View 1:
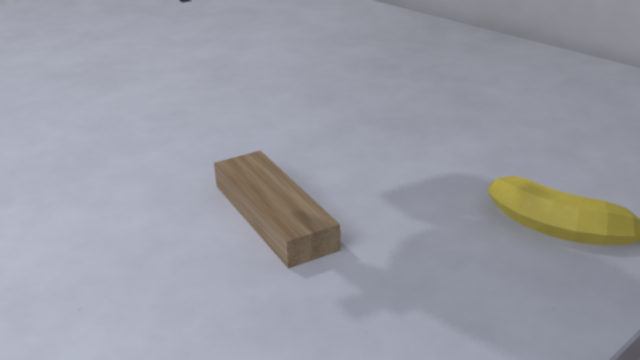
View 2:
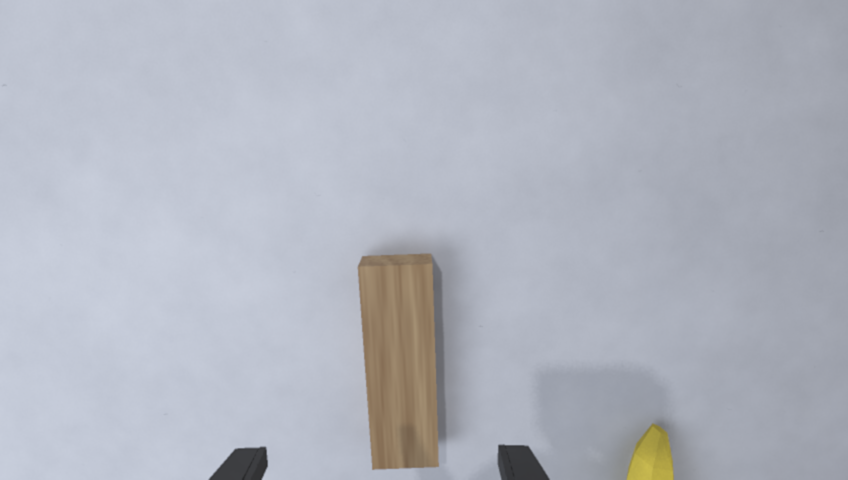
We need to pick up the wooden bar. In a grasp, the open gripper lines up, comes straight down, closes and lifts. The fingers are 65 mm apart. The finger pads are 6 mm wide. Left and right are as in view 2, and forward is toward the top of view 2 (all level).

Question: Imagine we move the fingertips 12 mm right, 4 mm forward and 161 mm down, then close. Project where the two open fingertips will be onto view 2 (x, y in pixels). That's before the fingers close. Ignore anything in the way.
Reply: (368, 270) and (472, 270)

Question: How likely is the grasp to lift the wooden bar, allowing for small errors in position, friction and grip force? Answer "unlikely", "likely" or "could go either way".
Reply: unlikely
